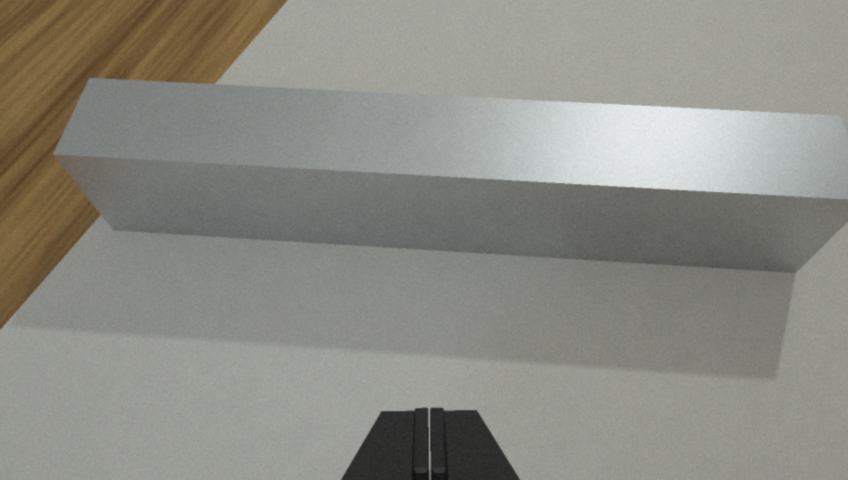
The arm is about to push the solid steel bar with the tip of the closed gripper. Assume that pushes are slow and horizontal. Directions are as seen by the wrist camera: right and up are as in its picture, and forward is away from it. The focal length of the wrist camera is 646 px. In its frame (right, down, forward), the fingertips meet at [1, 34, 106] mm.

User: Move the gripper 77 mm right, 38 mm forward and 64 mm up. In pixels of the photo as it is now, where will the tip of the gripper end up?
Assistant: [774, 106]

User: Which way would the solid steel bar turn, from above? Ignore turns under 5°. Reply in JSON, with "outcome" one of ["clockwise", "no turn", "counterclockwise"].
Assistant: {"outcome": "counterclockwise"}

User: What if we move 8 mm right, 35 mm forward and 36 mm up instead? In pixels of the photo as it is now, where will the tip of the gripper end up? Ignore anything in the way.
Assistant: [466, 231]

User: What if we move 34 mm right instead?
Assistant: [635, 445]

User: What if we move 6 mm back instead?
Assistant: [429, 456]

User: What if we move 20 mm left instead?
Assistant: [307, 445]
